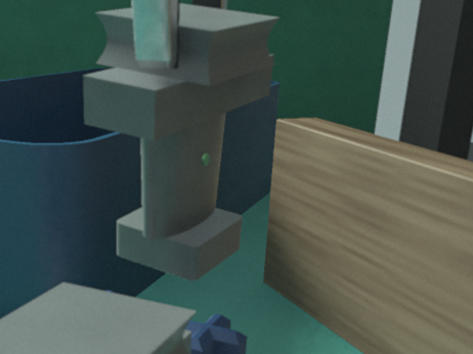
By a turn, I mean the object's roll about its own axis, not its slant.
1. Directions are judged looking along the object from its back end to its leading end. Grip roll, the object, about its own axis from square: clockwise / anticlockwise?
clockwise
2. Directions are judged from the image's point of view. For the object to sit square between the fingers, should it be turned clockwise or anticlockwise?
anticlockwise
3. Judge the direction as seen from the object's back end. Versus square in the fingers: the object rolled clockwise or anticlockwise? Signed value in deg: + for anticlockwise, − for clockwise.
-18
